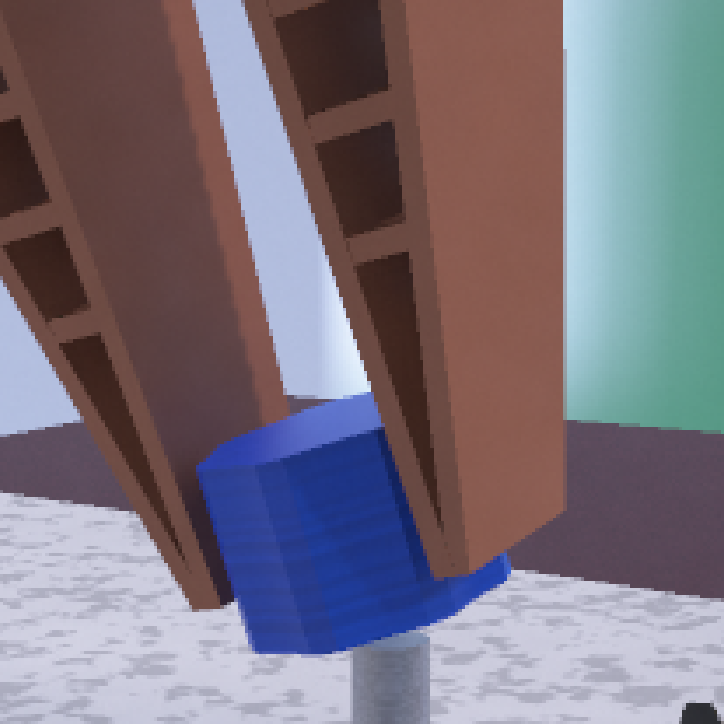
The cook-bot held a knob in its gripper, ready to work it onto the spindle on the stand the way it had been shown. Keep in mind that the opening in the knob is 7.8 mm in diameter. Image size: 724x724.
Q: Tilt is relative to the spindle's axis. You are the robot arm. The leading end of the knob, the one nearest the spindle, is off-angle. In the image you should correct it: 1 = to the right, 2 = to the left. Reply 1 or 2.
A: 2

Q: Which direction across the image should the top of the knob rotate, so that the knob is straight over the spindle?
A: Right

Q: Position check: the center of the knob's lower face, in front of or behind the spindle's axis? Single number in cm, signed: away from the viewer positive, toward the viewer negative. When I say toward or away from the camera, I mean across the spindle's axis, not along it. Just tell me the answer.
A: -0.2

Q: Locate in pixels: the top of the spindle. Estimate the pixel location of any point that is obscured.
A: [390, 639]

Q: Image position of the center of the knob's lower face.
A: [379, 609]

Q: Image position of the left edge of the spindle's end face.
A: [351, 640]

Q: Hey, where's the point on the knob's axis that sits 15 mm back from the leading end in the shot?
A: [336, 458]

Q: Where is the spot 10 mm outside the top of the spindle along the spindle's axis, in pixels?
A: [391, 536]

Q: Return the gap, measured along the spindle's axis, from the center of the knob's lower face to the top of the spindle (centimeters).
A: 0.3 cm

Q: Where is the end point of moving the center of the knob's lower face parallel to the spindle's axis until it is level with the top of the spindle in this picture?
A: [379, 644]

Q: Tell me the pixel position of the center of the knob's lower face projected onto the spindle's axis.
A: [390, 604]
